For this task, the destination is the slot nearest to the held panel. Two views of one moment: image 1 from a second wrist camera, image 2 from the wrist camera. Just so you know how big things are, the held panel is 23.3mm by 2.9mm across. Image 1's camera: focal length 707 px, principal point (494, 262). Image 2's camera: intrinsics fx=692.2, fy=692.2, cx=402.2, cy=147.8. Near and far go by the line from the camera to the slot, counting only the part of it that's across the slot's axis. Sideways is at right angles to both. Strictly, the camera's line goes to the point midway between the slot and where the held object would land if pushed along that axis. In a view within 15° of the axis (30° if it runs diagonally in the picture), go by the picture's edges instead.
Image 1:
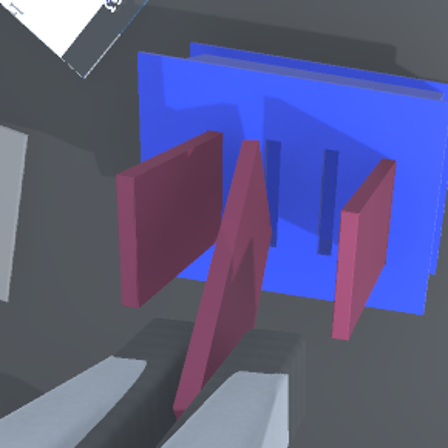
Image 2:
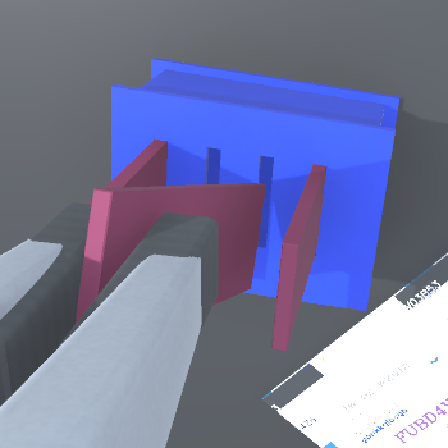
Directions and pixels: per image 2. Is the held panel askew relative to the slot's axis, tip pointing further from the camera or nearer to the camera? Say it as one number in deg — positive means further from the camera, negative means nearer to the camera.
18
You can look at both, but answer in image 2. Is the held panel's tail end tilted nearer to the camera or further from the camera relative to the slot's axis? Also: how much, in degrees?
Nearer, 18 deg
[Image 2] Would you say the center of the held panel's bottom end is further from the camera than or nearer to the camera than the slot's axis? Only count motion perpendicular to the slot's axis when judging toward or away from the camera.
Further
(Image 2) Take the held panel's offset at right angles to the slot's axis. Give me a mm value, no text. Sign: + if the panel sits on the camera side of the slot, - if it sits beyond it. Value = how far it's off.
-3.8
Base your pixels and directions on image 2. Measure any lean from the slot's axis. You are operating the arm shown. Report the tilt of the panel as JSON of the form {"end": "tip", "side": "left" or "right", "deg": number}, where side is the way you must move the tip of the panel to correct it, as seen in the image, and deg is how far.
{"end": "tip", "side": "left", "deg": 17}
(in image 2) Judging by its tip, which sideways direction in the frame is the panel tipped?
Right
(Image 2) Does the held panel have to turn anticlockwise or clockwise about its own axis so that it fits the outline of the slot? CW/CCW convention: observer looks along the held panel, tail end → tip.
Clockwise
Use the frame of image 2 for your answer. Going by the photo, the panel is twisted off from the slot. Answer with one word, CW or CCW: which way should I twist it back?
CW
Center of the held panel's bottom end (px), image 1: (258, 187)
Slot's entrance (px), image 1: (271, 195)
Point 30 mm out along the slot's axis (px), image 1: (214, 243)
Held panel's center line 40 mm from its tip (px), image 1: (224, 345)
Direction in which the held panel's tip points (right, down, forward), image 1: [-0.10, -0.71, 0.70]
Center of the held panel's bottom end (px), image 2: (252, 235)
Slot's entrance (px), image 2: (262, 203)
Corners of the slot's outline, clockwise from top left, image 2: (259, 155), (274, 157), (265, 248), (252, 246)
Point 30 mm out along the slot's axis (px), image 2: (227, 272)
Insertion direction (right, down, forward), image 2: [0.04, -0.37, 0.93]
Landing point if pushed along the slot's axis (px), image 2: (261, 218)
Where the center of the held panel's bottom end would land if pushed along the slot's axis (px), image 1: (272, 176)
